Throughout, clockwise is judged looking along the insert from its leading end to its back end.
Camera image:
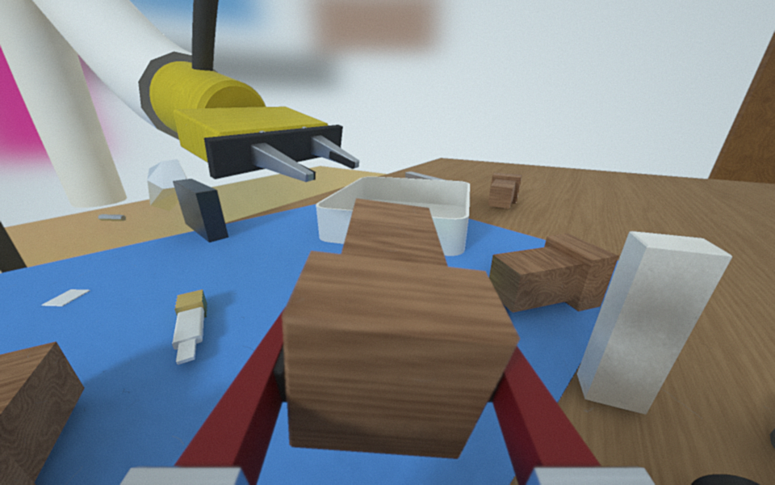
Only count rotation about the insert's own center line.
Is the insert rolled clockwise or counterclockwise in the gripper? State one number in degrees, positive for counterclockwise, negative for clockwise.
8
